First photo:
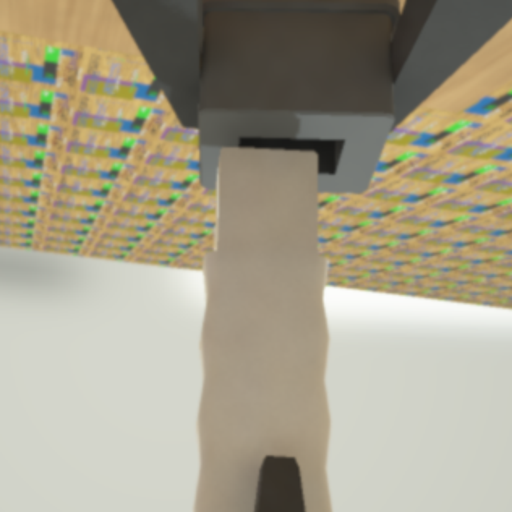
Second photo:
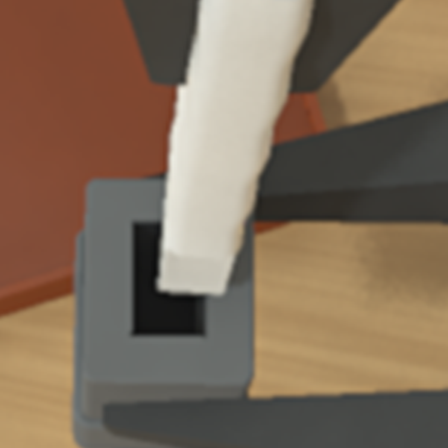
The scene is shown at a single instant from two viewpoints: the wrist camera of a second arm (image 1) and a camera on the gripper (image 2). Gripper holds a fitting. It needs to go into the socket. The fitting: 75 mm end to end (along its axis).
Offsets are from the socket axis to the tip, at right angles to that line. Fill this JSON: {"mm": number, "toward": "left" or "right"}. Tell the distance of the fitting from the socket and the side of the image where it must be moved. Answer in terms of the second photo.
{"mm": 2.4, "toward": "left"}
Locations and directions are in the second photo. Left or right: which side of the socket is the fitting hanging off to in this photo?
right
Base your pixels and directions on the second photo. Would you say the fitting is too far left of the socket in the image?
No
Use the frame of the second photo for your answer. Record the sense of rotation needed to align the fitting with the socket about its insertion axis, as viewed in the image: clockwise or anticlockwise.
anticlockwise
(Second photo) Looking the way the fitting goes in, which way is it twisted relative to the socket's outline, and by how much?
Clockwise, 4°
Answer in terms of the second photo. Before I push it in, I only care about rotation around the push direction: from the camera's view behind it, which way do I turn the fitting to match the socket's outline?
Counterclockwise
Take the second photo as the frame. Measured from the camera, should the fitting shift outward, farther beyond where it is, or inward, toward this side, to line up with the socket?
Inward
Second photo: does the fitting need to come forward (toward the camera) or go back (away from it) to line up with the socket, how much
forward, 4.6 mm
